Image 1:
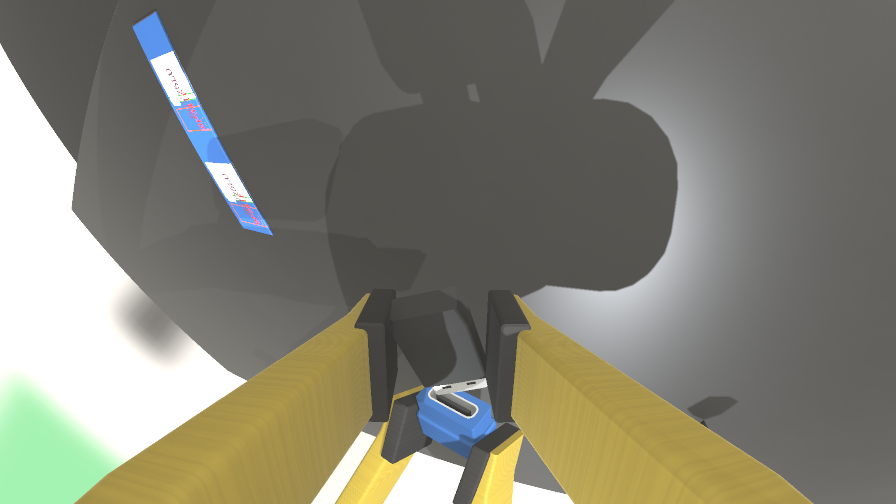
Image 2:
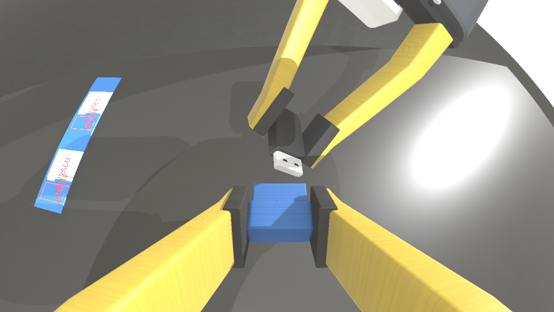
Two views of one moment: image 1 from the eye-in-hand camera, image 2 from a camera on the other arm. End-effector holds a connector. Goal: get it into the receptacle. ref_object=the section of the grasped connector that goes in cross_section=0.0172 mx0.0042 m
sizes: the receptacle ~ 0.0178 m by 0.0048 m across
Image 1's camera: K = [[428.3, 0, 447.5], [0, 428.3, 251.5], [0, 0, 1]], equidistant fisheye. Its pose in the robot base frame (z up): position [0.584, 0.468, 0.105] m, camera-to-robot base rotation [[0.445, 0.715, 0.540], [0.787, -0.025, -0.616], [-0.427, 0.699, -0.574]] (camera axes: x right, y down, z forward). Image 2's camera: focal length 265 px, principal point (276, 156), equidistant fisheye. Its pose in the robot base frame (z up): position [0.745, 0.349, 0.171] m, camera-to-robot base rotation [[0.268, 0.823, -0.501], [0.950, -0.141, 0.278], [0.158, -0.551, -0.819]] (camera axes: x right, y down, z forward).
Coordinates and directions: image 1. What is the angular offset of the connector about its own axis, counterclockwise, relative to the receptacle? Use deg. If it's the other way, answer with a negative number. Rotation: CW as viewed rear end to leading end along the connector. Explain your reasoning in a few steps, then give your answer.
Across its leading end, its midline runs from (435, 390) to (488, 381)
Matched to the receptacle, that would run from (440, 375) to (484, 396)
So it's rolled about 37° counterclockwise
=> 37
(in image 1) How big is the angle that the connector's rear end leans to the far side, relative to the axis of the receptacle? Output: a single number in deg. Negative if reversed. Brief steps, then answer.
Leading end at (461, 386)
30 mm back along its center line: (435, 330)
If it were straight, that would be at (451, 319)
The difference has a component of 6.9 px to the near side
At about 2.73 px/mm, that's 6.9 / 2.73 = 2.5 mm
Its rear end leans asin(2.5 / 30) = 5° that way, so its leading end points to the far side
=> -5
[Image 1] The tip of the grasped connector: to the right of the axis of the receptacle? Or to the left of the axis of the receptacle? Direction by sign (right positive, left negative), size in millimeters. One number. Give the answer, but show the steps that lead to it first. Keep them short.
Leading end at (461, 386), receptacle at (452, 401)
Gap along the axis ≈ 12.5 mm
Pushed straight in, it lands at (465, 407)
Its miss has a component of 11.2 px right
Scale that way ≈ 2.97 px/mm
Offset = 11.2 / 2.97 = 3.8 mm
=> 3.8
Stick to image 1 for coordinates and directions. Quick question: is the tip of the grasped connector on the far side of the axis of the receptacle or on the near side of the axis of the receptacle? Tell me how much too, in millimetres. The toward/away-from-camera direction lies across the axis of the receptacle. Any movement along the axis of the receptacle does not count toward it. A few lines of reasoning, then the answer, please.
Image 1: leading end at (461, 386), receptacle at (452, 401)
Image 2: leading end at (288, 171), receptacle at (279, 190)
Let g be the gap along the axis, d the offset away from image 1's camera, and s the offset to the right in image 1
s ≈ 3.8 mm
In image 1 it looks 4.4 mm out along the axis: 0.56 g + 0.83 d - 0.02 s = 4.4
In image 2 it looks 9.8 mm out along the axis: 0.8 g - 0.43 d - 0.42 s = 9.8
Solving: g = 12.6 mm, d = -3.1 mm
=> 3.1 mm to the near side
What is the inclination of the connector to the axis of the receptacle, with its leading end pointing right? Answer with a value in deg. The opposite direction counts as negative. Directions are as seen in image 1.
9
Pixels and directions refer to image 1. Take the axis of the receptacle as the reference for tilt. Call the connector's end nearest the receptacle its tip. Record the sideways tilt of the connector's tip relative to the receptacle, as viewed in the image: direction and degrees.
Right, 9°
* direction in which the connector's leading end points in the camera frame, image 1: [0.25, 0.71, 0.65]
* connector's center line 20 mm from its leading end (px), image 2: (286, 140)
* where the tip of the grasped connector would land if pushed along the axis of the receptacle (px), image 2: (289, 191)
